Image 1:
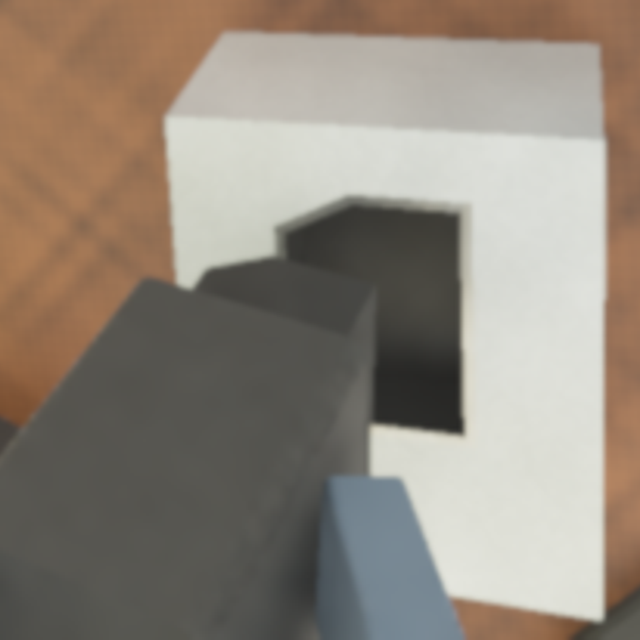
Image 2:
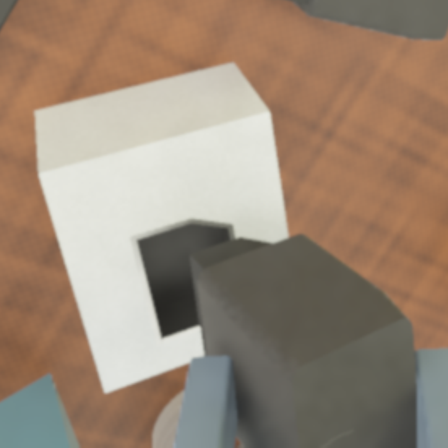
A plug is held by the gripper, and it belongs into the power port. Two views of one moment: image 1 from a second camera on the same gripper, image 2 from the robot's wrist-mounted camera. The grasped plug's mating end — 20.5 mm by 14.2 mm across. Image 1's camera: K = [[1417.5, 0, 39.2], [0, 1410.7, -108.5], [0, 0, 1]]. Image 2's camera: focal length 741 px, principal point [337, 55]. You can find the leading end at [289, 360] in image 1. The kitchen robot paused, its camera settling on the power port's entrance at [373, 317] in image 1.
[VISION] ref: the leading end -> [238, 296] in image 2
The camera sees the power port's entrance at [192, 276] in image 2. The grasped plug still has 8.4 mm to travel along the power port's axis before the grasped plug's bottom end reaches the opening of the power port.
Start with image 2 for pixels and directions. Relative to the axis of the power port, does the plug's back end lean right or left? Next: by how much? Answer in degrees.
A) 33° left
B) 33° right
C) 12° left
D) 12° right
D

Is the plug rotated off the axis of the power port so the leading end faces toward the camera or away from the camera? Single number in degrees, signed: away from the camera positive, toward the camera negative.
+6

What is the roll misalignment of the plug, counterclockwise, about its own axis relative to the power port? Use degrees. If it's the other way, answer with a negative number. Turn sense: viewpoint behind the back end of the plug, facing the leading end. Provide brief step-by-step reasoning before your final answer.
Across its leading end, its midline runs from [197, 313] to [277, 281]
Matched to the power port, that would run from [198, 316] to [276, 278]
So it's rolled about 5° clockwise
=> -5
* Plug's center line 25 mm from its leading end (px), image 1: [153, 588]
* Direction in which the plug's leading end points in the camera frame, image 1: [0.51, -0.36, 0.78]
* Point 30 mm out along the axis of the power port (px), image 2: [239, 410]
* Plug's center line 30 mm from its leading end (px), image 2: [338, 397]
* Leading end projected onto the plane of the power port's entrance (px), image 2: [225, 266]
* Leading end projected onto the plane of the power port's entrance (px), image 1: [306, 309]
